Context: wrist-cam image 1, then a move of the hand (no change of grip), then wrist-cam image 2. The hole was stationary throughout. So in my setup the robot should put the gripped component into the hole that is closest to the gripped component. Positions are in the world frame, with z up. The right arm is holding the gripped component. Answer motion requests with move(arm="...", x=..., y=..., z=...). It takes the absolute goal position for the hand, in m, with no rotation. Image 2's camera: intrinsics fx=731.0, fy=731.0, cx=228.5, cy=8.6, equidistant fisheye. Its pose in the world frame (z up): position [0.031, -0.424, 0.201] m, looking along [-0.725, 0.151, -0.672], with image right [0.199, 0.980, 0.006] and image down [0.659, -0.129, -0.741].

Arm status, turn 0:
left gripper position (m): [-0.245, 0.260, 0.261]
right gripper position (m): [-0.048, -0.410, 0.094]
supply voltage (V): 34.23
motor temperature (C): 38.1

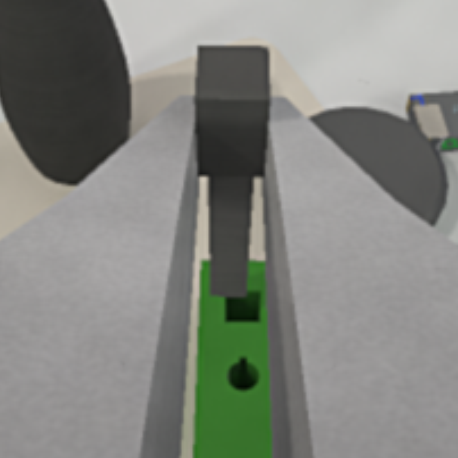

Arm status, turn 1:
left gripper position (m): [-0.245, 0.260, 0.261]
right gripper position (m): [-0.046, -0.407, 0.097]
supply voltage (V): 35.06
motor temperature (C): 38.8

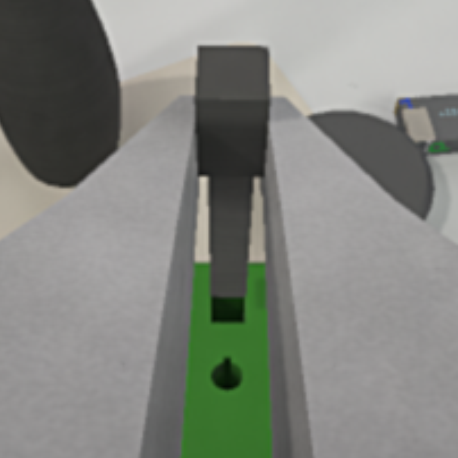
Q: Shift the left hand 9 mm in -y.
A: move(arm="left", x=-0.245, y=0.251, z=0.261)
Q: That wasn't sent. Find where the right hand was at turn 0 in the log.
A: [-0.048, -0.410, 0.094]
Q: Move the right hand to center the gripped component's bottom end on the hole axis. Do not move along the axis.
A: move(arm="right", x=-0.046, y=-0.407, z=0.097)
